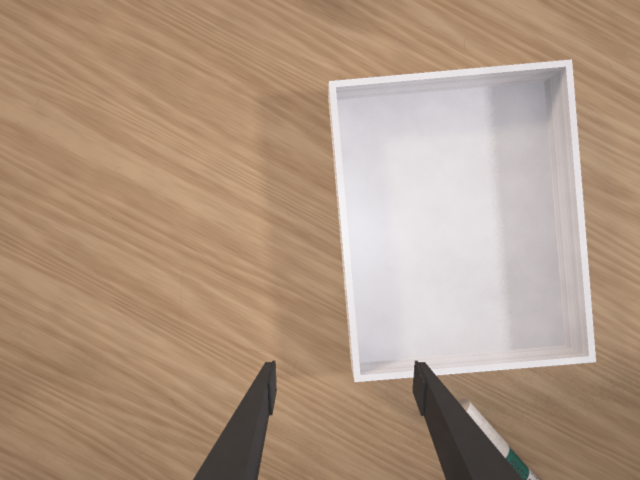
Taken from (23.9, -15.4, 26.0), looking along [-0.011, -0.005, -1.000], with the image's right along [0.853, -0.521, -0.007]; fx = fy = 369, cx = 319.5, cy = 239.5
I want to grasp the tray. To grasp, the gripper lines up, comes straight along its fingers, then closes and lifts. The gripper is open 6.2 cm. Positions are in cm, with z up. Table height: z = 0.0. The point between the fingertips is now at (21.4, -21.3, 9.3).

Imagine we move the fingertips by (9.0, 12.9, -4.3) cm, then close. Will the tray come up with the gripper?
No

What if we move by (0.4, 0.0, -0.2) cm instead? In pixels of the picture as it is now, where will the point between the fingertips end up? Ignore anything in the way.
(351, 370)

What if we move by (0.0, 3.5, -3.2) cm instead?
(307, 298)

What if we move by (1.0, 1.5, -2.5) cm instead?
(342, 322)

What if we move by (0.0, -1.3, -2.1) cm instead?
(355, 381)

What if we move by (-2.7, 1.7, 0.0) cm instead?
(275, 374)

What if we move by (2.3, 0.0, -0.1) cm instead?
(387, 349)

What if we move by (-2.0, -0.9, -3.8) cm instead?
(318, 383)
